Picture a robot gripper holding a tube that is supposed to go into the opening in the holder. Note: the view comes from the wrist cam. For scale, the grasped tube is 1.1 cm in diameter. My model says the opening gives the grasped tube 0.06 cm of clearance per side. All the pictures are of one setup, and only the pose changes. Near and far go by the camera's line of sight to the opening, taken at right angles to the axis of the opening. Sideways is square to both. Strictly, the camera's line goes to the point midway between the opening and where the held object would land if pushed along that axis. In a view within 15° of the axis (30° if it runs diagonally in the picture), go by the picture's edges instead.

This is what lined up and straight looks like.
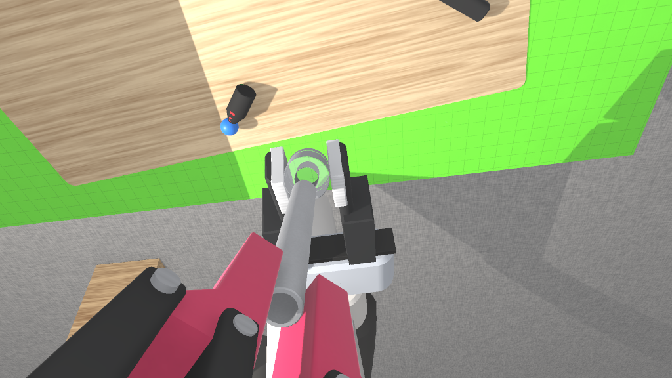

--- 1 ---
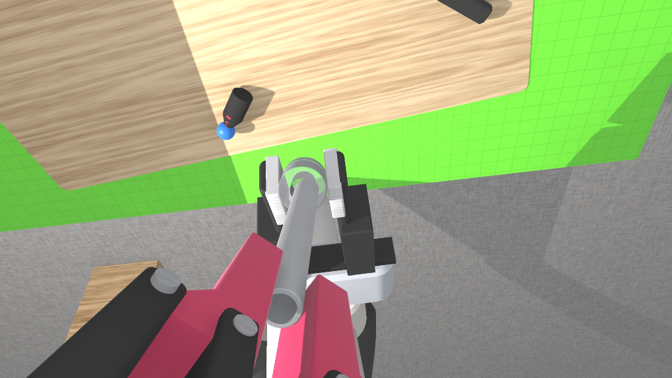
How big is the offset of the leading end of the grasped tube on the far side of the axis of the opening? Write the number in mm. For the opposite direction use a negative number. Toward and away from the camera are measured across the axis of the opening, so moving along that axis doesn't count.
-4.1

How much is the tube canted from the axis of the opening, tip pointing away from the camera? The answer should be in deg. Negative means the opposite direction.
-1
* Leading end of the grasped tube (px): (306, 189)
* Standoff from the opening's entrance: 12.0 mm

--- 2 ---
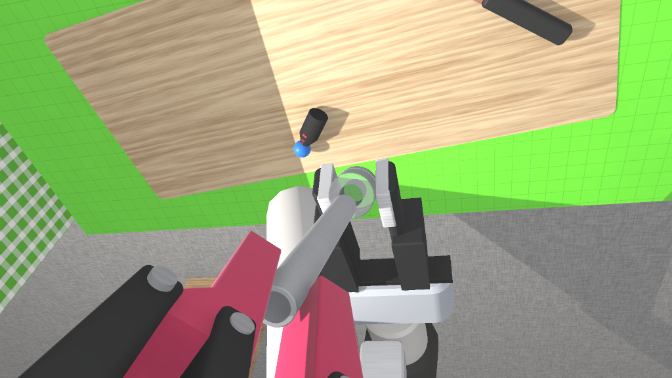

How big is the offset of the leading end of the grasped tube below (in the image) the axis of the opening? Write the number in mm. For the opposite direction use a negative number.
-0.2

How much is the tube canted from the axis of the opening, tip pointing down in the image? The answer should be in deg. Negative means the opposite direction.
0
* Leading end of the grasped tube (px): (344, 206)
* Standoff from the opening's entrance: 22.8 mm

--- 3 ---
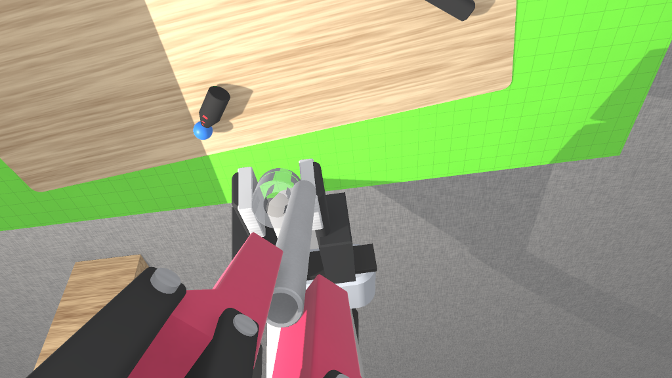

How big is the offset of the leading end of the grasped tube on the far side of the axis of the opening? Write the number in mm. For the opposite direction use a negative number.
-8.4

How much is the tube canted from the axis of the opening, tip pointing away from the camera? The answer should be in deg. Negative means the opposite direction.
+1
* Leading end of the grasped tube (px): (304, 191)
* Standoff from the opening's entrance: 0.4 mm

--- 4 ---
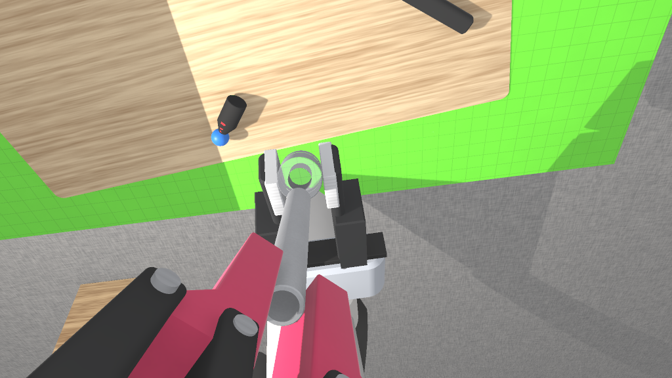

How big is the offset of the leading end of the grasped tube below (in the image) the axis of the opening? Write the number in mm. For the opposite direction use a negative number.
+3.2

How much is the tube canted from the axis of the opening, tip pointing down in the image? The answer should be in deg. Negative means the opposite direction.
0
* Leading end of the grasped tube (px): (298, 199)

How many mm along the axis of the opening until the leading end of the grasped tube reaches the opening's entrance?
Can't tell exactly when looking along the axis: probably 15 to 40 mm. A look from the side would help.

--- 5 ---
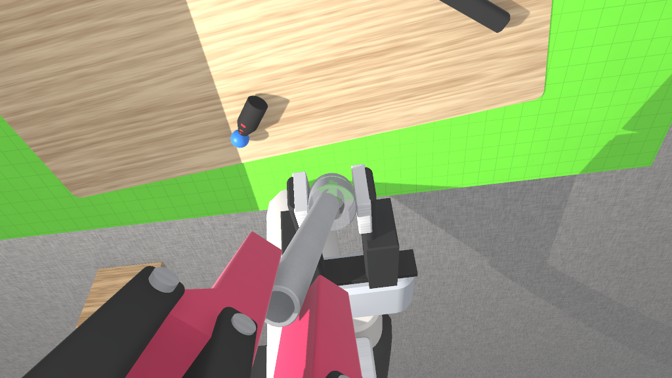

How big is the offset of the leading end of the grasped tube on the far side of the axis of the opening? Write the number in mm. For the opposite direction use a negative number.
-4.4

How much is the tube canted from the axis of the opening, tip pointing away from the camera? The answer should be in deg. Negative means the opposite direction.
+3
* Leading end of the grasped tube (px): (327, 204)
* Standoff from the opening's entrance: 8.4 mm

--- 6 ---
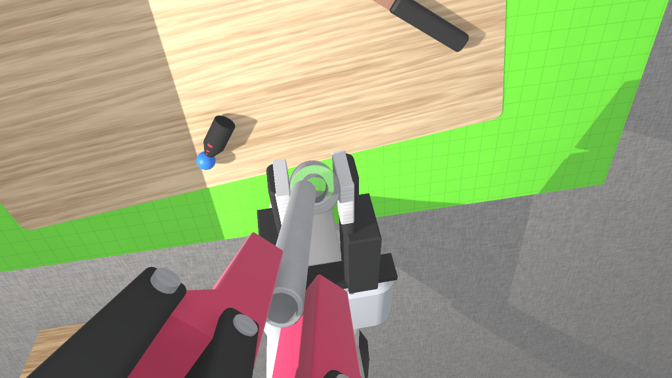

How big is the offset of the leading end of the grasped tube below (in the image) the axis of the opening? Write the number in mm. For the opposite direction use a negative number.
+0.1

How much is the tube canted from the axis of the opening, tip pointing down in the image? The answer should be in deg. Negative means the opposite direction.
-7
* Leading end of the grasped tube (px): (304, 191)

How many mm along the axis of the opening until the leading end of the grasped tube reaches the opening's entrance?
Can't tell exactly when looking along the axis: probably 0 to 14 mm. A look from the side would help.

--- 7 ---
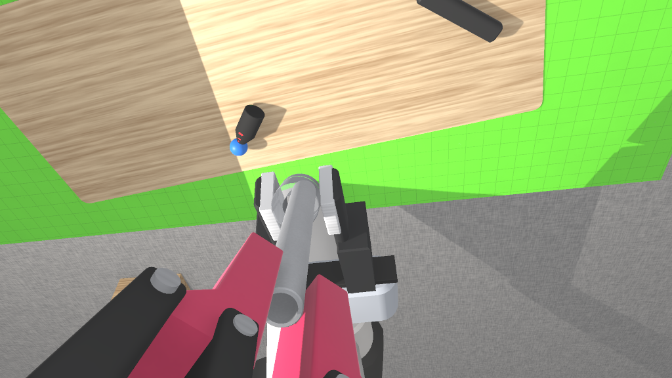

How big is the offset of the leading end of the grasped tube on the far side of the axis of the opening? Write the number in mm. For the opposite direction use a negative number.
-11.6

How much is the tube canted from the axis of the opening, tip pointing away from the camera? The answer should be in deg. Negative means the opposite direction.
0
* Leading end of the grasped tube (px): (304, 191)
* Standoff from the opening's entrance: 11.1 mm
